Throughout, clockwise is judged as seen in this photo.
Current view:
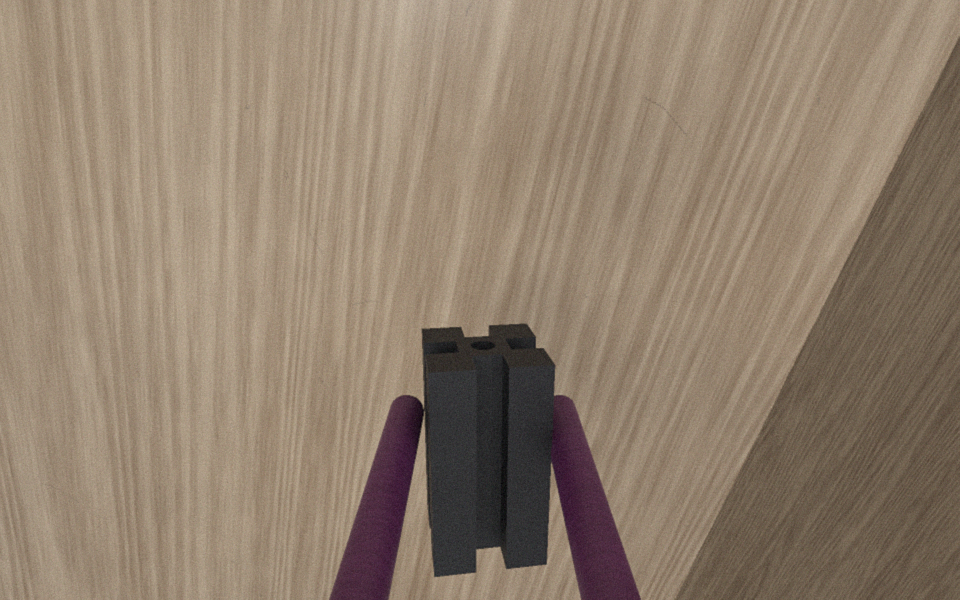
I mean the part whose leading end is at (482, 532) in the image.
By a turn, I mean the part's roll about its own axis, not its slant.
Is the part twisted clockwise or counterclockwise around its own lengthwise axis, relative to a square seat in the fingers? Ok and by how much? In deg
counterclockwise, 9 degrees
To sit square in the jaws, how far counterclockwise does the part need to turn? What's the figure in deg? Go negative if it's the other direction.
-9
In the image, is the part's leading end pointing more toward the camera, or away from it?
away
